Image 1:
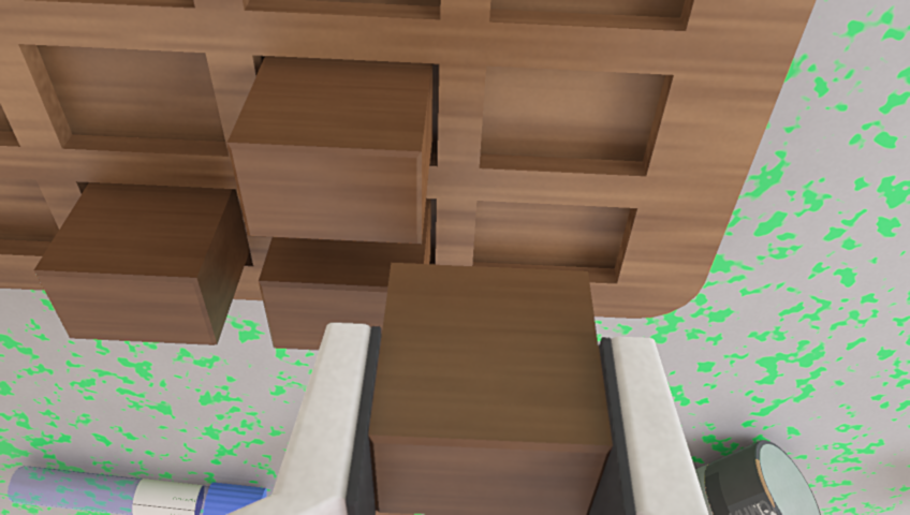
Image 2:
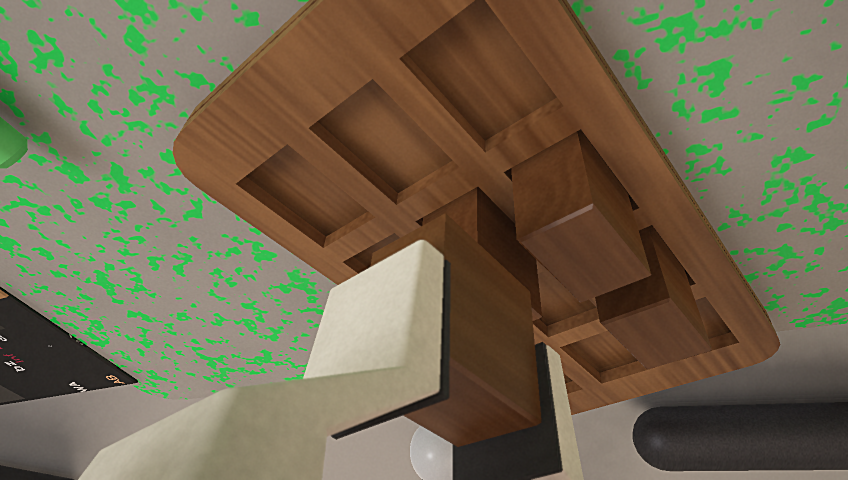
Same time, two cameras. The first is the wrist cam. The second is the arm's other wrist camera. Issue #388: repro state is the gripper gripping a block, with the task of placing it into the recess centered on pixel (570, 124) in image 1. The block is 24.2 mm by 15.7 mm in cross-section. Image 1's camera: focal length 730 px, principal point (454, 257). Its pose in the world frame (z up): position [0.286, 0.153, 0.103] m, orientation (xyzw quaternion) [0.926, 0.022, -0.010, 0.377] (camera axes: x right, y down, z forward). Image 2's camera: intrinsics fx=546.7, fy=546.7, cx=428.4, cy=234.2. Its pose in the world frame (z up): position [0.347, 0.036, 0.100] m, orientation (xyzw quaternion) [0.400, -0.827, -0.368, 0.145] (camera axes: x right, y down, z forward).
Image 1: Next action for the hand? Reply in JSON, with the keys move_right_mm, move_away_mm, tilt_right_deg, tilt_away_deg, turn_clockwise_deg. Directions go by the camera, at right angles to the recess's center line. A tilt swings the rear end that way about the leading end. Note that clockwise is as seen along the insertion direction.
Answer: {"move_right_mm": 13.4, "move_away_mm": -7.3, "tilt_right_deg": 0, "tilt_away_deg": 0, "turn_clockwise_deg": 0}
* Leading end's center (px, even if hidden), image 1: (485, 306)
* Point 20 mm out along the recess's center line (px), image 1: (582, 211)
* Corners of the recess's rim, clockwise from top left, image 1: (486, 66), (674, 74), (646, 176), (479, 168)
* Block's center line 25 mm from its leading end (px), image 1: (485, 481)
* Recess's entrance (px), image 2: (385, 148)
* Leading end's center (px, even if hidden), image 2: (453, 270)
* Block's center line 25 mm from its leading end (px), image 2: (449, 405)
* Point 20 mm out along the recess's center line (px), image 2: (373, 216)
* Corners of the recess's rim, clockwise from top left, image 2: (308, 128), (372, 78), (459, 167), (396, 204)
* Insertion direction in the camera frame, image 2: [0.05, -0.72, 0.69]
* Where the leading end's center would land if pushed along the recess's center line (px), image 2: (456, 163)
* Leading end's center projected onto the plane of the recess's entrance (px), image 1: (486, 169)
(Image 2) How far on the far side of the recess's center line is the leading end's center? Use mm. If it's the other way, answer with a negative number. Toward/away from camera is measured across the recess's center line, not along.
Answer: 2.1
